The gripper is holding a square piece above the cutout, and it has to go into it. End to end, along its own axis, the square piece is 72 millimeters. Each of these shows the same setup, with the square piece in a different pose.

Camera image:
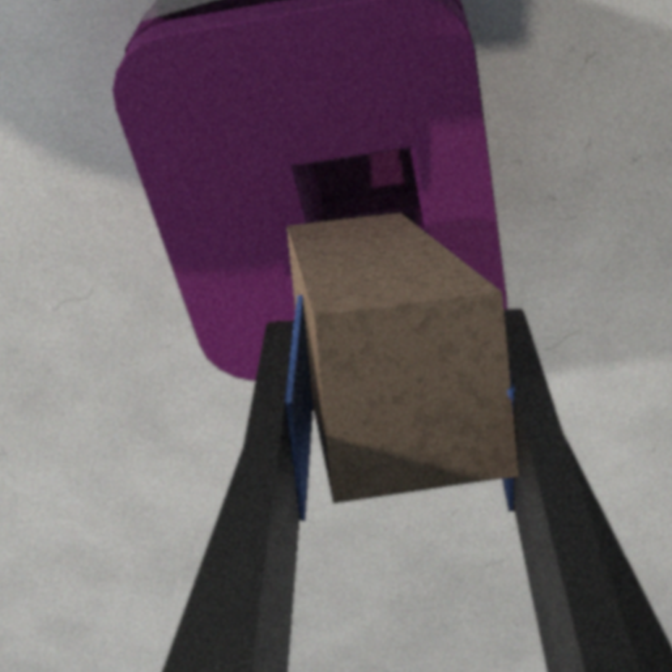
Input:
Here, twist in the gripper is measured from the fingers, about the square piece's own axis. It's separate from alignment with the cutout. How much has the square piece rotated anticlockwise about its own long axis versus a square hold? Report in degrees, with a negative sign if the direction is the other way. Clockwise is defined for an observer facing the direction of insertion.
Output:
2

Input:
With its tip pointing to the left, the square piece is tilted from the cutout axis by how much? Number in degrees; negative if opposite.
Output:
7

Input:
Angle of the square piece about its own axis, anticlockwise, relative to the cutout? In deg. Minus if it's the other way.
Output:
-6

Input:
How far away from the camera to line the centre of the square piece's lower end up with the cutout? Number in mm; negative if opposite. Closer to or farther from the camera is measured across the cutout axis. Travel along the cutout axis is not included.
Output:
-7.0

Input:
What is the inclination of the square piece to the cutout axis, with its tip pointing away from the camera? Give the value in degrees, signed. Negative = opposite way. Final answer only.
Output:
27

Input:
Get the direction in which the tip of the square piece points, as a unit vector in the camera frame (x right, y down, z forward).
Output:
[-0.11, -0.04, 0.99]

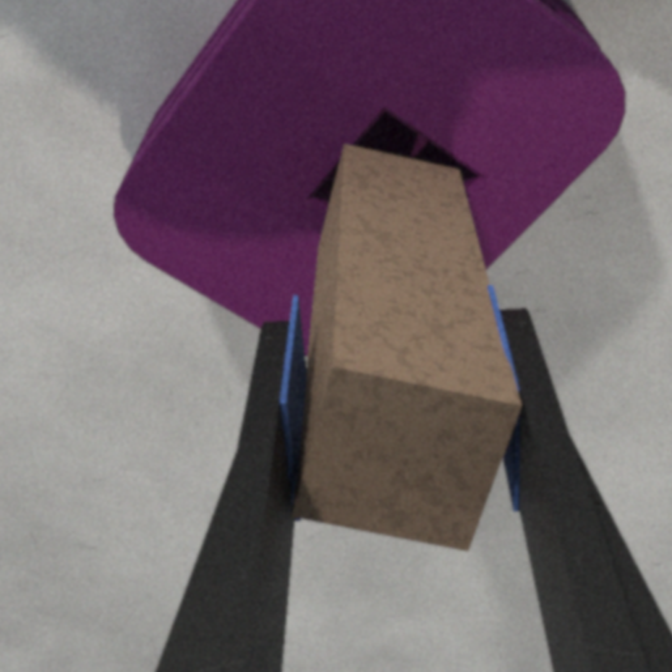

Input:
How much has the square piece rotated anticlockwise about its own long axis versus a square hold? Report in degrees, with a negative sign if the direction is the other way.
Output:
-17

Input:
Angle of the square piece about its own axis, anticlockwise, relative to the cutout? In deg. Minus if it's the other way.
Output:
24

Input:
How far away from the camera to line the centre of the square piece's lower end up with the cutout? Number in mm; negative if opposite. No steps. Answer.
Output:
-2.5

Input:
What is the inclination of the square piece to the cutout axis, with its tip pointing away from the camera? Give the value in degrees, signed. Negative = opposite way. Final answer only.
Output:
6

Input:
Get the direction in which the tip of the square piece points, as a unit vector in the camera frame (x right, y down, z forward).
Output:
[0.02, -0.34, 0.94]

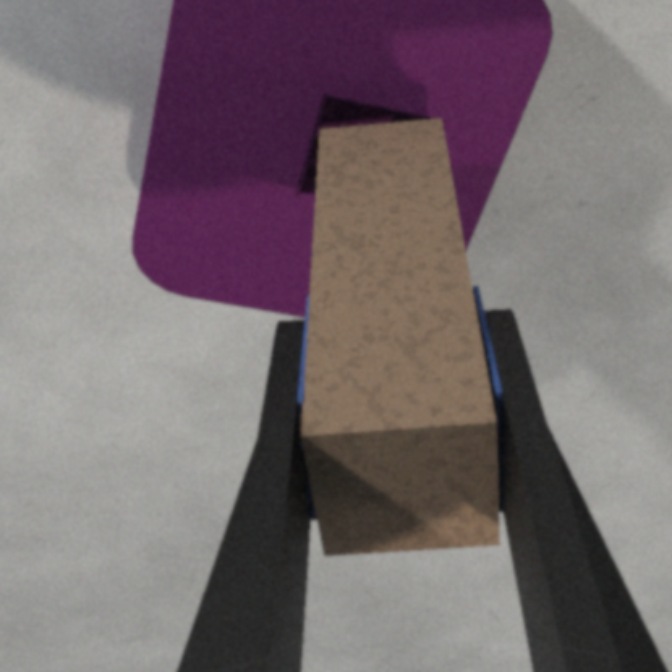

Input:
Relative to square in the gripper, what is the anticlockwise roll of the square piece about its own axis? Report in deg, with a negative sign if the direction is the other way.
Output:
2

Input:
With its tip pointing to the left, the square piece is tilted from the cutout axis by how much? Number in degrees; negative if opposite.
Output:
-2

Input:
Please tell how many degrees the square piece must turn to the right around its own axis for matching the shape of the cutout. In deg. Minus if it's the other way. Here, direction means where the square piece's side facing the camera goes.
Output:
21

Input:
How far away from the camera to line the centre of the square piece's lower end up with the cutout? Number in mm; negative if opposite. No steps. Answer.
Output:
3.5

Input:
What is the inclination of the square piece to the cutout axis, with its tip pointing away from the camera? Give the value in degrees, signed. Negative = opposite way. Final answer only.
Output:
1

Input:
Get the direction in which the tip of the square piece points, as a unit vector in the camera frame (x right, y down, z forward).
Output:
[0.00, -0.50, 0.87]

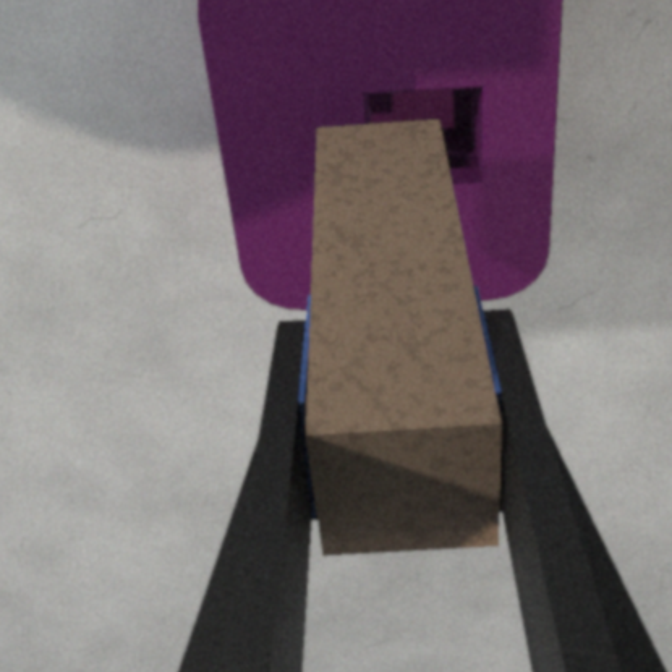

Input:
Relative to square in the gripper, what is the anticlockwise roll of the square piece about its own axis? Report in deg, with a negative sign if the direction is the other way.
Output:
0

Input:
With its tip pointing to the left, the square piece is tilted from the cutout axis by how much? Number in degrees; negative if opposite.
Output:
1

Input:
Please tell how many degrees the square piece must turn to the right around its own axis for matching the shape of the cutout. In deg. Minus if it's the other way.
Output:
0

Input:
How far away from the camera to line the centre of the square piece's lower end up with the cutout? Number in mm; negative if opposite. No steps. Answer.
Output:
5.0

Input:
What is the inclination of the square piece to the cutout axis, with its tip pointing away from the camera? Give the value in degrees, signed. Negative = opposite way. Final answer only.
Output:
0

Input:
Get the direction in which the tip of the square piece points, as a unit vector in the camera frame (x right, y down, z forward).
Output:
[-0.01, -0.50, 0.86]

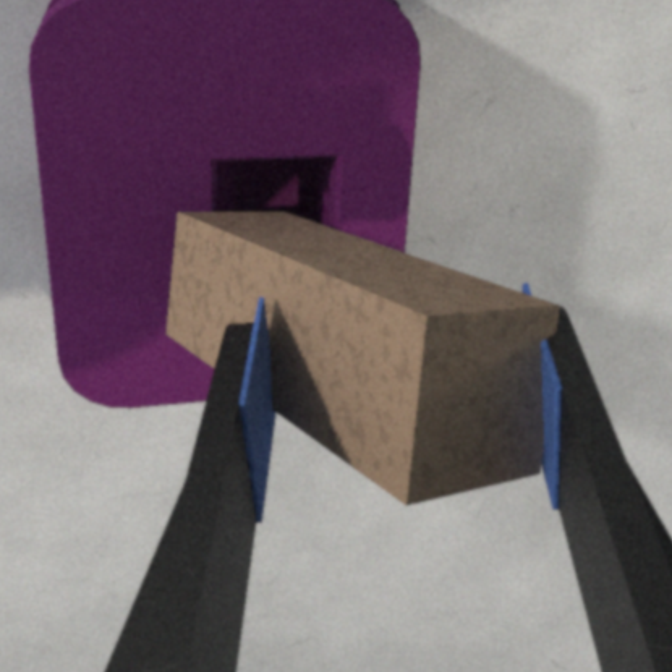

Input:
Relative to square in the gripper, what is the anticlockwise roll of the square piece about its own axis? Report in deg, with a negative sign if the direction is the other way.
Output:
-12

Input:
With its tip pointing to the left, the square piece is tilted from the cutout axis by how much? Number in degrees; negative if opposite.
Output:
26

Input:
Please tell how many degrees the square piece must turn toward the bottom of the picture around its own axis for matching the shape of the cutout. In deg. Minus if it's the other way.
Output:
11

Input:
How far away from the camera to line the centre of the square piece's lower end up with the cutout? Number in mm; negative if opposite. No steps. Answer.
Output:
-5.0

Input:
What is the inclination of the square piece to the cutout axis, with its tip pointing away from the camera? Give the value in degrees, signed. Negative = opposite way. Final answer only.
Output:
13

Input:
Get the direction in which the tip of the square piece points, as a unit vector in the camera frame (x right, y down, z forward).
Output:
[-0.57, -0.09, 0.82]
